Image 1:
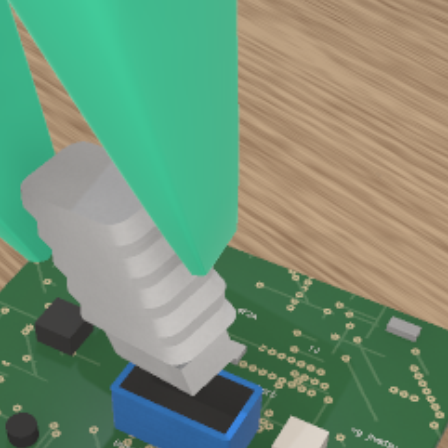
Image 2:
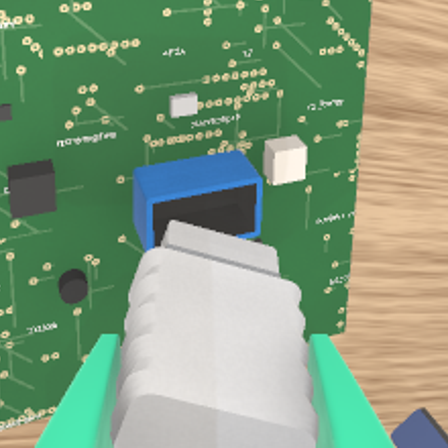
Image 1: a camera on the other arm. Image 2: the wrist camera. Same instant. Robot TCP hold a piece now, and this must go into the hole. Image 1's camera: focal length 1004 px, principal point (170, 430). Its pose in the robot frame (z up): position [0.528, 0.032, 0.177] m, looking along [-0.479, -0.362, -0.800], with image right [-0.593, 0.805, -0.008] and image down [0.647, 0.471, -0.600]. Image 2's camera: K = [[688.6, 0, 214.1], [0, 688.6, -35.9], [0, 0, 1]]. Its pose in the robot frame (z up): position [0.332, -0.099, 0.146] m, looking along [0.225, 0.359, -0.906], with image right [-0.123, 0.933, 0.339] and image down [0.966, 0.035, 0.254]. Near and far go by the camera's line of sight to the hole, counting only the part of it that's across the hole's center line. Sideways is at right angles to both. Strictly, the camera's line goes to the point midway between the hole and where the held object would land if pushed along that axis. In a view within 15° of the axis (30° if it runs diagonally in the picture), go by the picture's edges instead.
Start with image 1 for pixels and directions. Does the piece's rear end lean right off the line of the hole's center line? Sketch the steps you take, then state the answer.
Tip at (175, 357)
30 mm back along its center line: (120, 235)
If it were straight, that would be at (175, 241)
The difference has a component of 55.9 px left
At about 5.78 px/mm, that's 55.9 / 5.78 = 9.7 mm
Its rear end leans asin(9.7 / 30) = 19° that way, so its tip points right
Final answer: No
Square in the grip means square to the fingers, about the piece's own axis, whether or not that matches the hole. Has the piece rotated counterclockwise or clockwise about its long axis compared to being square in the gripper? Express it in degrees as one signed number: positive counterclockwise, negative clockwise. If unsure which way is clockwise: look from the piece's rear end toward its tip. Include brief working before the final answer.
Across its tip, its midline runs from (155, 375) to (195, 339)
Square in the fingers, that would run from (162, 377) to (189, 337)
So it's rolled about 18° clockwise
Final answer: -18
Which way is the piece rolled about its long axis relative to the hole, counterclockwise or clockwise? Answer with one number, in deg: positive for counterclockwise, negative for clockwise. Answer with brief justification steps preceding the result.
Across its tip, its midline runs from (155, 375) to (195, 339)
Matched to the hole, that would run from (161, 377) to (189, 337)
So it's rolled about 17° clockwise
Final answer: -17
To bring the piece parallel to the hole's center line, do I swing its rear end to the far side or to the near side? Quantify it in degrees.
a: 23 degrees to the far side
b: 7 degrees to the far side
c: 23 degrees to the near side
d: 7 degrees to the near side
d
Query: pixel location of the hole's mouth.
(186, 388)
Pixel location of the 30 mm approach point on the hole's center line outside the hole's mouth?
(187, 282)
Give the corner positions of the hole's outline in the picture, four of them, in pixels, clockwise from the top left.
(150, 345), (255, 390), (225, 434), (118, 386)
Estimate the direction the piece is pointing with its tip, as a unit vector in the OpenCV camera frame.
[0.33, 0.66, 0.68]
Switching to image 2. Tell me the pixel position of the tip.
(214, 254)
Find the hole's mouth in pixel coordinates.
(205, 218)
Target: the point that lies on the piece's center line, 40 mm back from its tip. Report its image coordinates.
(214, 436)
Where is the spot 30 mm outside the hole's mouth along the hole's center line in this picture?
(258, 312)
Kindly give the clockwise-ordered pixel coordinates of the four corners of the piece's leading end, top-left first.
(172, 219), (273, 247), (255, 287), (156, 261)
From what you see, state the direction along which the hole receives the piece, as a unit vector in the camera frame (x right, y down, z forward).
[-0.34, -0.25, 0.91]
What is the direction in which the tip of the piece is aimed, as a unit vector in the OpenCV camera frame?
[0.00, -0.32, 0.95]
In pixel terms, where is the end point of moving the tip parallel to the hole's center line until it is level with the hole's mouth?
(199, 225)
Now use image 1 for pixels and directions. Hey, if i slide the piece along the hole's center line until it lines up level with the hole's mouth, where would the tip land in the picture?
(176, 390)
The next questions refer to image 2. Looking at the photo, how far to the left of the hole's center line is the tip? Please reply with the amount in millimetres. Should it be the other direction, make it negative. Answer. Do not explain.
+2.1
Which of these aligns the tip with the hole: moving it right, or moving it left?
Right
